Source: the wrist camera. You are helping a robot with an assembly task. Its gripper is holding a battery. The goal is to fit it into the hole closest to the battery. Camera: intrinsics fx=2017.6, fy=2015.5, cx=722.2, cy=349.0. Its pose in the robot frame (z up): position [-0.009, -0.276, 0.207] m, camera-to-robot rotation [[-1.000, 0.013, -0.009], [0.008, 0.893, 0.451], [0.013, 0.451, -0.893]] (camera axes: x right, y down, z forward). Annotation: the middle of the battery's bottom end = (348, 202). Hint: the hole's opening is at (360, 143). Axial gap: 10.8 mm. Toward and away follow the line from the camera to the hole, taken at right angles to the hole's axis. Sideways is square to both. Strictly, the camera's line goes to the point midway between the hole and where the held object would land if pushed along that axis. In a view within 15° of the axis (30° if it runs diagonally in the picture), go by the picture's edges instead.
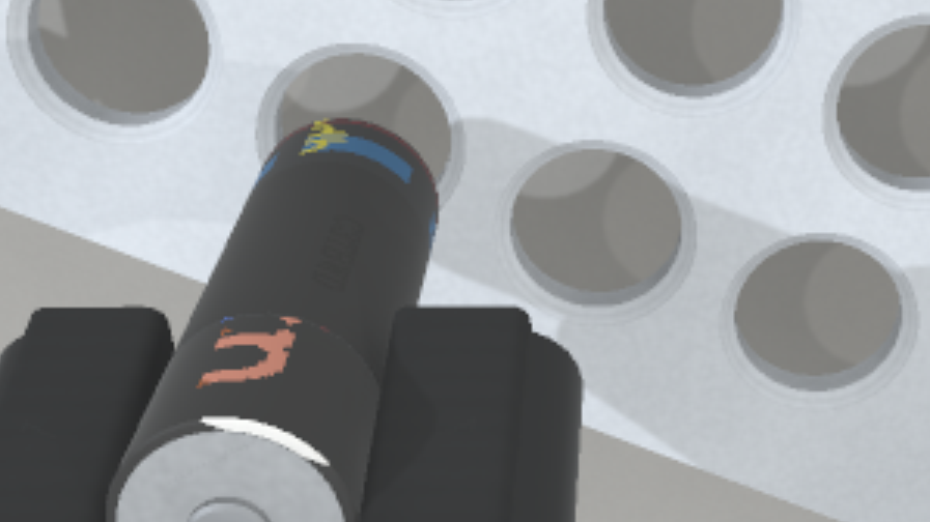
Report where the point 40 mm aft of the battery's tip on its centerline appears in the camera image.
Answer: (261, 446)
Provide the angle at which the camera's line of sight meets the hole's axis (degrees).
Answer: 23 degrees
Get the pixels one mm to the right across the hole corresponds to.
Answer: 12.2
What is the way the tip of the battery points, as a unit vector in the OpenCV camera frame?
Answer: [-0.03, -0.44, 0.90]
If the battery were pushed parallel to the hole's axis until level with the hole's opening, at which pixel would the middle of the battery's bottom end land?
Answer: (368, 152)
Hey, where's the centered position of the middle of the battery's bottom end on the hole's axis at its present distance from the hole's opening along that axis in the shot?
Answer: (340, 192)
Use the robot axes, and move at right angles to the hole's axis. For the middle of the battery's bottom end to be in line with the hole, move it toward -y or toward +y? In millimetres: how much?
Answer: -y, 0.9 mm
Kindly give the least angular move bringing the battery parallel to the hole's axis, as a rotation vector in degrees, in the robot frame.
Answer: [-1, 1, 0]
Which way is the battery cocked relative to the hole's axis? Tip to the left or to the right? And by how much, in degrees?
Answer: Left, 1 degree
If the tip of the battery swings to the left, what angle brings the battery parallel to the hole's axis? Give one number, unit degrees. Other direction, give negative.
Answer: -1
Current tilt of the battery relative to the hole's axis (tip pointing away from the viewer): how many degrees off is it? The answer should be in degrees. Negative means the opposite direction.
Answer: 1
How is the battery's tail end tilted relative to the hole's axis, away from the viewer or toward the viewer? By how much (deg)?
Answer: Toward, 1 degree
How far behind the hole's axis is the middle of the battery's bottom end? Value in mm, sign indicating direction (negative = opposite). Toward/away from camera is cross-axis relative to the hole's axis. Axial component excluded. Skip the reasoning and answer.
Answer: 0.5
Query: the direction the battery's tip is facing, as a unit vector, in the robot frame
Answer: [0.02, 0.01, -1.00]
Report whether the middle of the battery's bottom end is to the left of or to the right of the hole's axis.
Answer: Right
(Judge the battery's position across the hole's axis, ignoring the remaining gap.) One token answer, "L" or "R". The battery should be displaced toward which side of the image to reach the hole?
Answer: L
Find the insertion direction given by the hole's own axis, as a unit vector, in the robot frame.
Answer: [0.00, 0.00, -1.00]
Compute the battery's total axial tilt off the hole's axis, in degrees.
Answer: 1 degree
